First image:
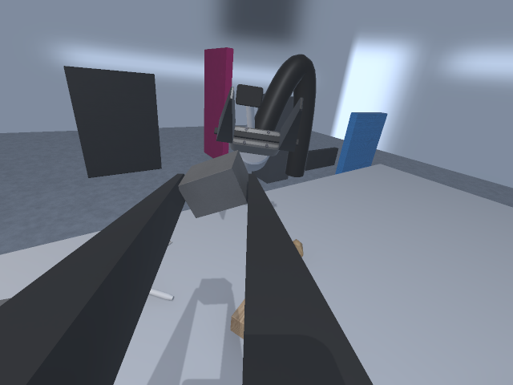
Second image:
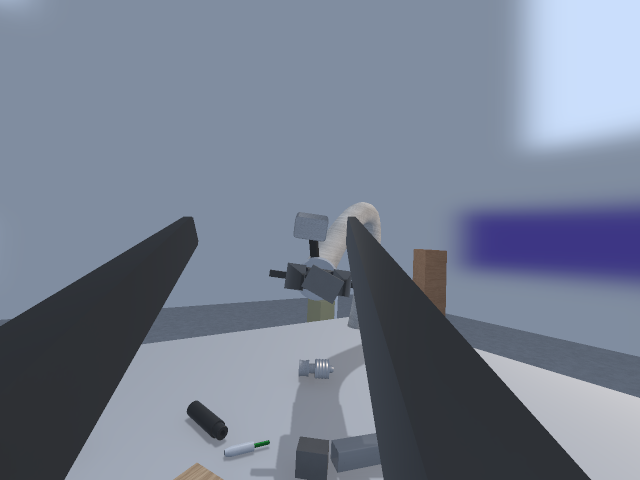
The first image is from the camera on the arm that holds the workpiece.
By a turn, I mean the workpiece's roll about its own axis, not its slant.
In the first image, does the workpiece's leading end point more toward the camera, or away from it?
away
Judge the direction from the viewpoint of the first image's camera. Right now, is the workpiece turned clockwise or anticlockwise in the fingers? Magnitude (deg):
21° anticlockwise
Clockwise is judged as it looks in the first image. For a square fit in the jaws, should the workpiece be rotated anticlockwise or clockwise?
clockwise
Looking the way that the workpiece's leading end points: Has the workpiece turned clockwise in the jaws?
no
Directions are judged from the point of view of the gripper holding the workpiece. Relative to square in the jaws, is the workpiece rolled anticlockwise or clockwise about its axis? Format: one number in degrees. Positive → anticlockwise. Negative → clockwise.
21
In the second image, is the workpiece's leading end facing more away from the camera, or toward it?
toward
